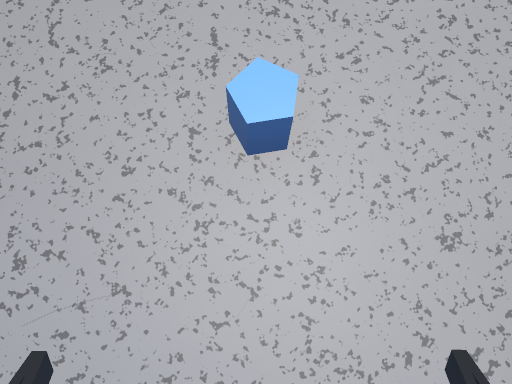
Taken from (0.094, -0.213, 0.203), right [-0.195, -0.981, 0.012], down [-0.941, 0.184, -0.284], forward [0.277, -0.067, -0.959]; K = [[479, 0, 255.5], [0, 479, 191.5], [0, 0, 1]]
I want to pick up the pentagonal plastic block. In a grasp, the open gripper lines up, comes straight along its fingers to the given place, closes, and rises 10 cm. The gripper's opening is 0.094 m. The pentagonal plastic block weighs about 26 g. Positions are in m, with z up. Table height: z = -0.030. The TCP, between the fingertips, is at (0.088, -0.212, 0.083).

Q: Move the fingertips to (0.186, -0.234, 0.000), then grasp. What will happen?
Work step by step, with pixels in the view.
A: Open fingertips: (156, 120) and (359, 121)
Their height above the table: 0.030 m
Way in: clear.
The fingers overlap it by 0.010 m from their tips.
Width at the pads: 0.024 m
Once gripped, the pads press on it about 20° from head-on.
Weight: about 26 g
Center of mass: (263, 110)
The pads can hold that.
Answer: It's held firmly, and lifts cleanly.

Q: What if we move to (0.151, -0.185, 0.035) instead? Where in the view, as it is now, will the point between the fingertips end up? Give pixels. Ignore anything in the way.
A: (145, 189)

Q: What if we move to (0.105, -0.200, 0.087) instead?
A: (189, 298)

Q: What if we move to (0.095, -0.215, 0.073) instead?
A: (258, 327)

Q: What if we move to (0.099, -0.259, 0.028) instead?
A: (375, 294)

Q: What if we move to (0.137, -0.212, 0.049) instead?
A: (221, 202)

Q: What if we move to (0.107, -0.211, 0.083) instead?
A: (231, 280)

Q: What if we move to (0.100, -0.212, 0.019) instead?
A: (243, 316)
